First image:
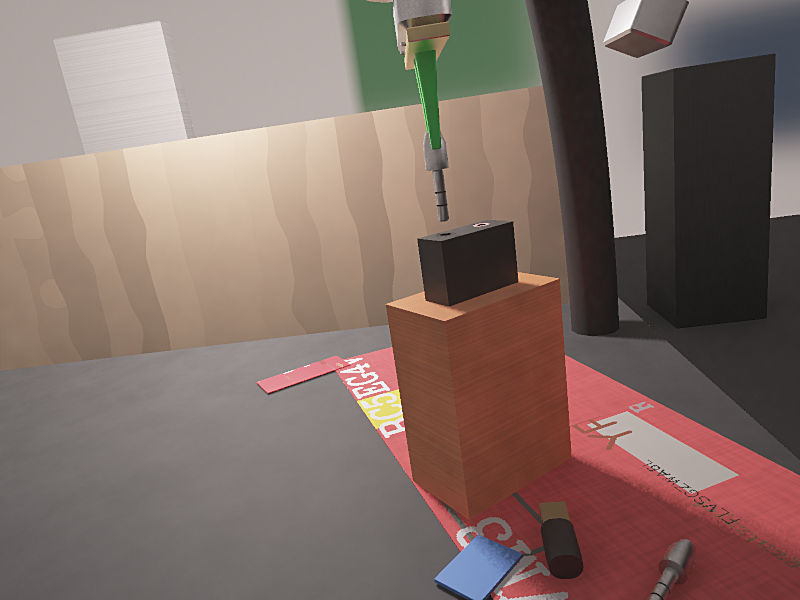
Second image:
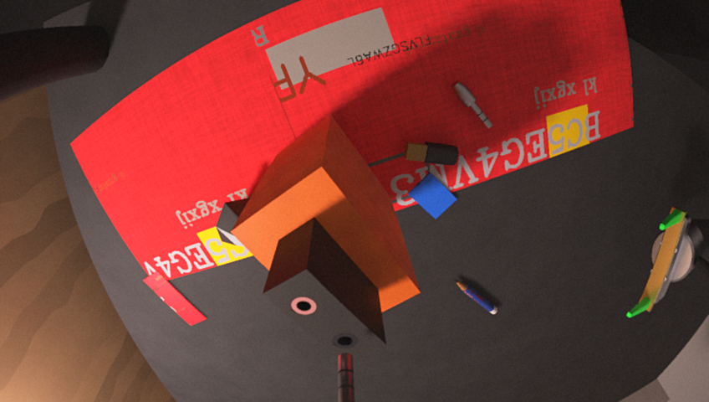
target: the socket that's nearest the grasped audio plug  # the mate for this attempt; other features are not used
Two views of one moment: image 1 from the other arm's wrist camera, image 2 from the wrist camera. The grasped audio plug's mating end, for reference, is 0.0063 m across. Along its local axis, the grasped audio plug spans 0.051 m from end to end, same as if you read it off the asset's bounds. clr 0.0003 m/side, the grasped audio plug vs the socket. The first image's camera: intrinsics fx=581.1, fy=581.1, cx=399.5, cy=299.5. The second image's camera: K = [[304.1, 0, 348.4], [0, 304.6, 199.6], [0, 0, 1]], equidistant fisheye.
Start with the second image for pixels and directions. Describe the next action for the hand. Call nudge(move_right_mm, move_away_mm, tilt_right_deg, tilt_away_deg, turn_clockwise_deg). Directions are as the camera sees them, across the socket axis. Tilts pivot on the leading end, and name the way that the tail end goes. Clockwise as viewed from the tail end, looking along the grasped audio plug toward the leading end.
nudge(0.0, 0.0, 0, 0, 0)
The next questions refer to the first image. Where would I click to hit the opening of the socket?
(445, 234)
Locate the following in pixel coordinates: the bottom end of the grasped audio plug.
(443, 220)
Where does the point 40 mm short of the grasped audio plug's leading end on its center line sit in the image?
(435, 151)
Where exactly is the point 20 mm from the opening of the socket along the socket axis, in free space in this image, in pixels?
(441, 200)
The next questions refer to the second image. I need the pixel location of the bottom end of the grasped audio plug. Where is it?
(345, 355)
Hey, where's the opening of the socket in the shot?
(345, 341)
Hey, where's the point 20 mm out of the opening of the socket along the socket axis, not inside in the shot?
(345, 378)
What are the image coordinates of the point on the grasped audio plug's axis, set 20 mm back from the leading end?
(346, 395)
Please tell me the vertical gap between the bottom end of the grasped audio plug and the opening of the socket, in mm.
8 mm
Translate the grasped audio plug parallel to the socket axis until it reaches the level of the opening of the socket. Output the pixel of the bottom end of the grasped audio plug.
(345, 341)
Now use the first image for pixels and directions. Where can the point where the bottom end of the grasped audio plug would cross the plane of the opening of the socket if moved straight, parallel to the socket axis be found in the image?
(445, 234)
